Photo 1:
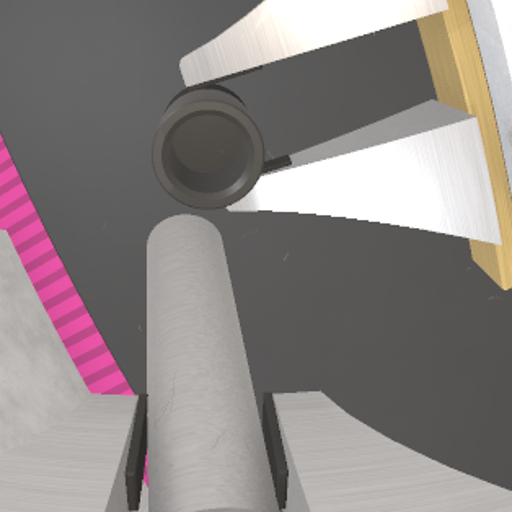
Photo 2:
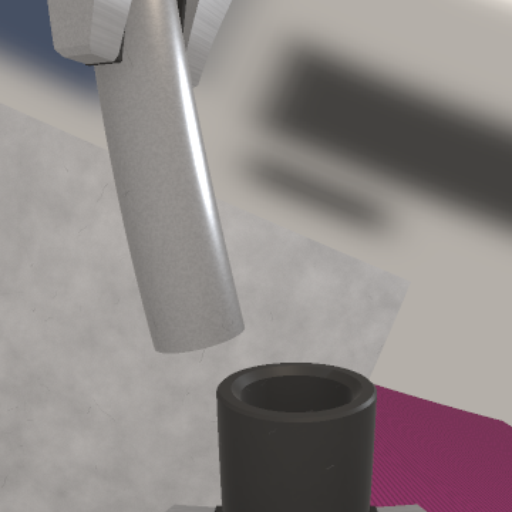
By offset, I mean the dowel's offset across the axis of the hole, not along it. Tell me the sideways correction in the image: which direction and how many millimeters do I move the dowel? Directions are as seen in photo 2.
Right, 13.0 mm

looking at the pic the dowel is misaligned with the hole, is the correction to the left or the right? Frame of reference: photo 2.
to the right

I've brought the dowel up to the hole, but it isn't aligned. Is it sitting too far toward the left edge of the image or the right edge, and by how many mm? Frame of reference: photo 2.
The left edge, 13.0 mm

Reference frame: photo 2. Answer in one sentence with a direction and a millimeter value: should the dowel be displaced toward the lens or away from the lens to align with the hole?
It should be displaced 10.1 mm toward the lens.

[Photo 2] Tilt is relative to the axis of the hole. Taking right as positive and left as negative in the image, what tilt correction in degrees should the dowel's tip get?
-12°

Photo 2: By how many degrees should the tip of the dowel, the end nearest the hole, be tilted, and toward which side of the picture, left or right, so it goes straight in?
12° to the left

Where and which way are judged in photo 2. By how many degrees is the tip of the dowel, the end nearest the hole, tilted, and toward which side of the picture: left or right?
12° to the right
